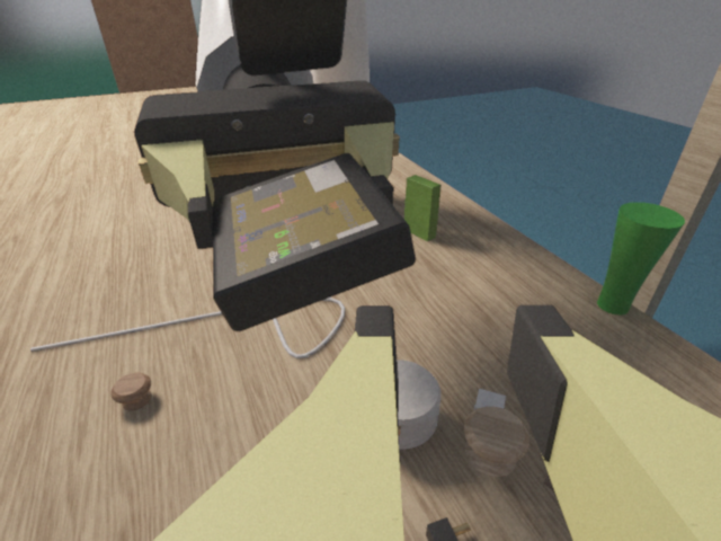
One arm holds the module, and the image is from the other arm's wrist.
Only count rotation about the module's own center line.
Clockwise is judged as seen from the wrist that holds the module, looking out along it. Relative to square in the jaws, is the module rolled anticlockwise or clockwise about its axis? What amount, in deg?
Clockwise, 14 deg
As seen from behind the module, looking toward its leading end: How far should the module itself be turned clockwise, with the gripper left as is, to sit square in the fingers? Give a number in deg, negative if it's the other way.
-14
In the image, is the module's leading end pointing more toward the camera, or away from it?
Toward
